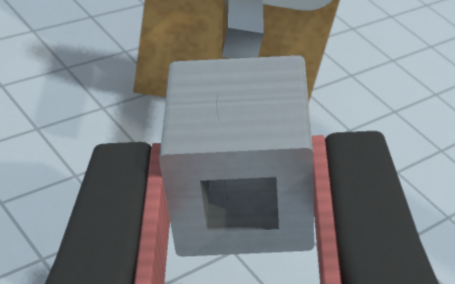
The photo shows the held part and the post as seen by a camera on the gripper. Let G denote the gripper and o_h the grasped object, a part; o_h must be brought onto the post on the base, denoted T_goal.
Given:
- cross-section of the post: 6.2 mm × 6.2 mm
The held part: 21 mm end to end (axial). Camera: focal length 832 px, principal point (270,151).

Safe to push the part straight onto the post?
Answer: No. Twist the part 14° clockwise, as seen from its back end. Then slide it straight on.
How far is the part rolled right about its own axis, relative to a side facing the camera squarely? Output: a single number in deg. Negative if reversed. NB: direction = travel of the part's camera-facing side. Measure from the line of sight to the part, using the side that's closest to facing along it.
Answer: -4
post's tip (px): (242,45)
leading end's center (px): (241,110)
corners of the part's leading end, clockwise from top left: (168,60), (304,54), (306,154), (183,160)
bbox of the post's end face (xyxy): [221, 27, 263, 62]
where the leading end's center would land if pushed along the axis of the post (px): (241,49)
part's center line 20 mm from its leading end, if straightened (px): (240,200)
